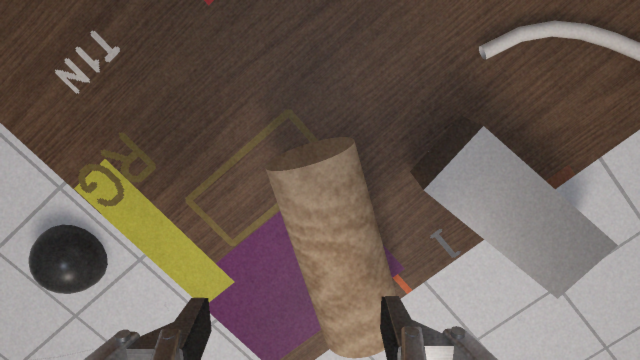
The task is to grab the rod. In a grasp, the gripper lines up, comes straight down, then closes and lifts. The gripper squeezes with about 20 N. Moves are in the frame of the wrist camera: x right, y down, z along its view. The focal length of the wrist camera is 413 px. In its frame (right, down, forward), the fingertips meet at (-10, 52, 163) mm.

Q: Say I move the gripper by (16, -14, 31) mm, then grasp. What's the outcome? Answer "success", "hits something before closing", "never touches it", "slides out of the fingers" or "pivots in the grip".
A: success
